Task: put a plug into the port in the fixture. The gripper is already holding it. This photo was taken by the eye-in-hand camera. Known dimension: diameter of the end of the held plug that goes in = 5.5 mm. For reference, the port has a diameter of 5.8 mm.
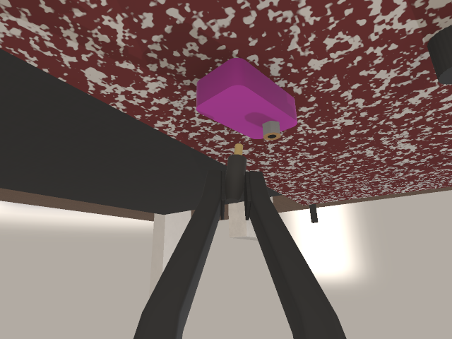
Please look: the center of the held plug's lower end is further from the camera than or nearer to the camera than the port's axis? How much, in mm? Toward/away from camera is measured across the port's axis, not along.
further, 2 mm
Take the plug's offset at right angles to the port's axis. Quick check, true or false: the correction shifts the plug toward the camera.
True
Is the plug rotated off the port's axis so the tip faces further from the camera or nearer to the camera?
further
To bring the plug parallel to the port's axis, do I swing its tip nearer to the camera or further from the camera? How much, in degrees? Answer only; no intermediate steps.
nearer, 8°
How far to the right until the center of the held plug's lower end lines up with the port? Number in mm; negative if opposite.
+22
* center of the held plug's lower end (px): (239, 144)
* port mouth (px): (272, 136)
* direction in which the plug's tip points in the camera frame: [0.12, -0.89, 0.44]
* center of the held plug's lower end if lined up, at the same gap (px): (272, 140)
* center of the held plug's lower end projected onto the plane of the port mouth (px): (239, 140)
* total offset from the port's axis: 22 mm
